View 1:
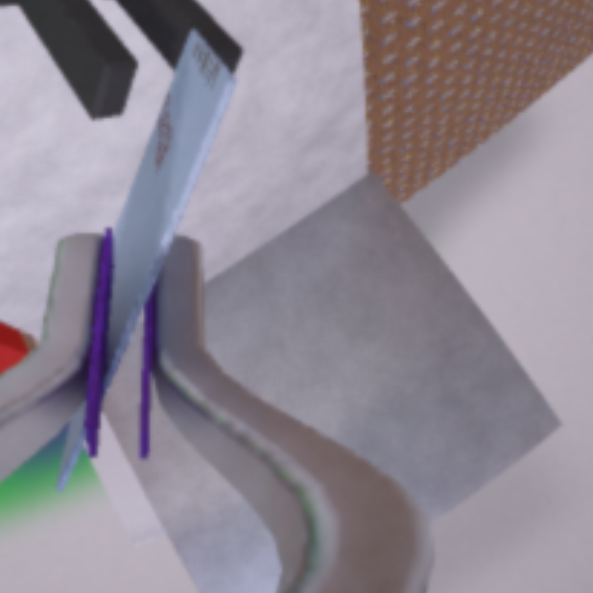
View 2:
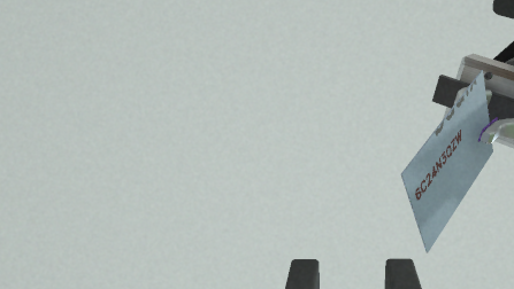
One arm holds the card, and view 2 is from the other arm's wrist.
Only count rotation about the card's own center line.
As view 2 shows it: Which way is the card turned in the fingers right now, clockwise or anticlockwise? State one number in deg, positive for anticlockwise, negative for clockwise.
20

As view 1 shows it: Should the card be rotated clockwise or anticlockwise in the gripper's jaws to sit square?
Anticlockwise

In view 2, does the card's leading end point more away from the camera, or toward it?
Toward
